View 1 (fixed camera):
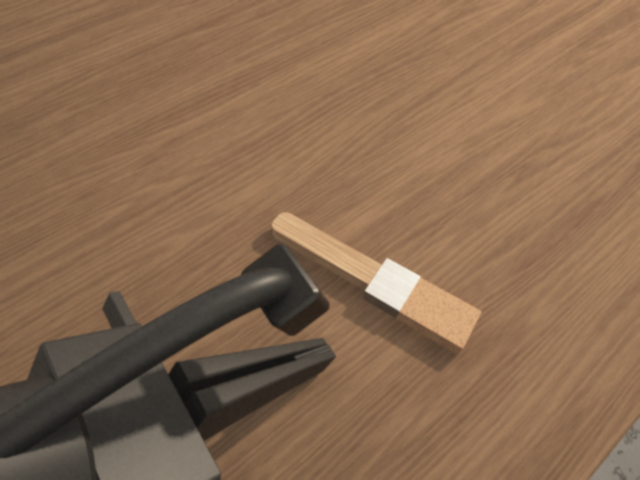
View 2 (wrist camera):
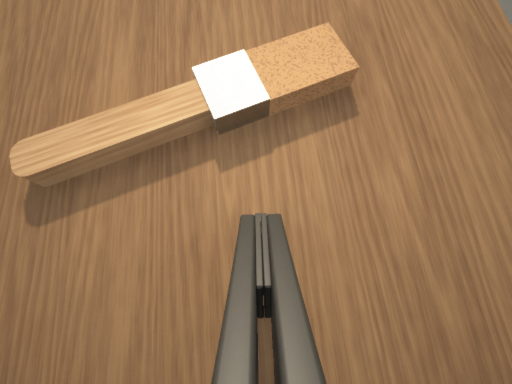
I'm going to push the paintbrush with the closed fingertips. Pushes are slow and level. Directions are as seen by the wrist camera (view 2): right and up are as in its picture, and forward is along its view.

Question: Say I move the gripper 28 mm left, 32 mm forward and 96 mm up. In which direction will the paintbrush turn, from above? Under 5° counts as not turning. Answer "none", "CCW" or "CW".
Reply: CCW

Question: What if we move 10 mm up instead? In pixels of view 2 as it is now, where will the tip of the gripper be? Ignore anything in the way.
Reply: [261, 203]

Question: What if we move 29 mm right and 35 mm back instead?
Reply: [379, 247]
